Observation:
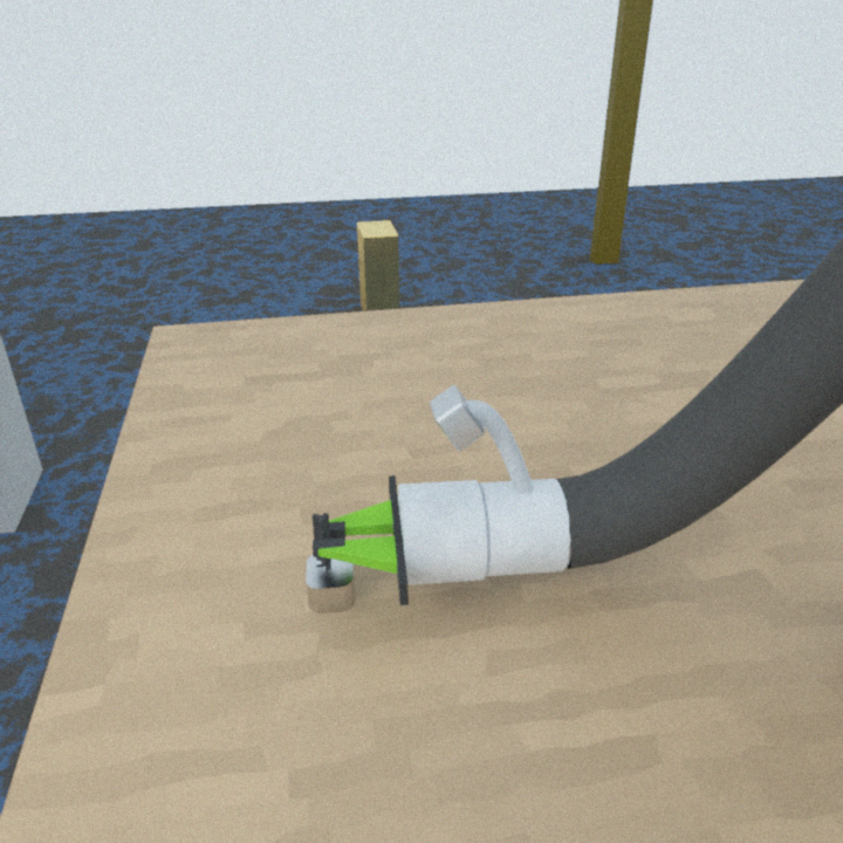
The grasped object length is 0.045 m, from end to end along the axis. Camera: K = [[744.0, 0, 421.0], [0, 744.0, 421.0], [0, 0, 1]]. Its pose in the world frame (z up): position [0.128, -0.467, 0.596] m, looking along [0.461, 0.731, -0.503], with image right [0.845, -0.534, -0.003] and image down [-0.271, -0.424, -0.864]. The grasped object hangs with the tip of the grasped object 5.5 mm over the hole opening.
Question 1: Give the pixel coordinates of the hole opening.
(323, 565)
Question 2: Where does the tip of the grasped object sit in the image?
(323, 561)
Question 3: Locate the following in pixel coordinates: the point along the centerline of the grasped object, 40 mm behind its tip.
(319, 520)
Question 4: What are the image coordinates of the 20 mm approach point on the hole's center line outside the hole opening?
(321, 545)
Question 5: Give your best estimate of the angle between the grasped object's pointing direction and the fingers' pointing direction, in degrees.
90°
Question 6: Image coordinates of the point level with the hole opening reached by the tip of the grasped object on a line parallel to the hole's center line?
(323, 566)
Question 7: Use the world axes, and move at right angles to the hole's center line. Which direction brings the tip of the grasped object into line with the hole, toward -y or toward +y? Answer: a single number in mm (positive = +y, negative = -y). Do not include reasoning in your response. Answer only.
1.5
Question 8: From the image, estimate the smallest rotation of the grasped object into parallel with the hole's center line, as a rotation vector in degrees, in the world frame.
[0, 0, 0]
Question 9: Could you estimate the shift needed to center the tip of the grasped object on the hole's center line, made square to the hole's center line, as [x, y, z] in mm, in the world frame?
[0.9, 1.5, 0.0]
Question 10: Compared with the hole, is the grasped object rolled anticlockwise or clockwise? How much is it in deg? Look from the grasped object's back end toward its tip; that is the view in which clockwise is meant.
Hard to tell from this view: somewhere between 32° clockwise and 1° clockwise. A closer look or another angle would help.
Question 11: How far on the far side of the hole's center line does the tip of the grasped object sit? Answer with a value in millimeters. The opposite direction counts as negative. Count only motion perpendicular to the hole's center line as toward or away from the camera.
-1.7
